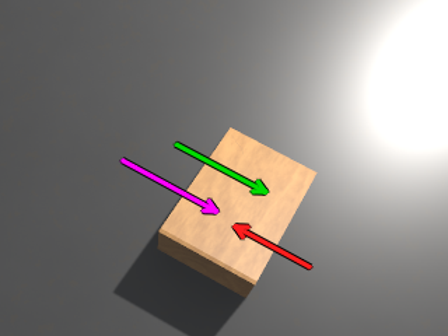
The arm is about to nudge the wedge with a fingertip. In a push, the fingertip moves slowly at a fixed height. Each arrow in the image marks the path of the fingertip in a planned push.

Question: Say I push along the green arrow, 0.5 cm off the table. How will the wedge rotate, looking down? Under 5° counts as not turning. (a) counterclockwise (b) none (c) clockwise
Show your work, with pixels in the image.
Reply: The push goes from (176, 144) to (265, 191).
In the image, it goes mostly right.
The center of mass is at (230, 221).
The push's line passes above the center of mass.
Pushing right, above the center of mass, turns it clockwise.
Answer: c
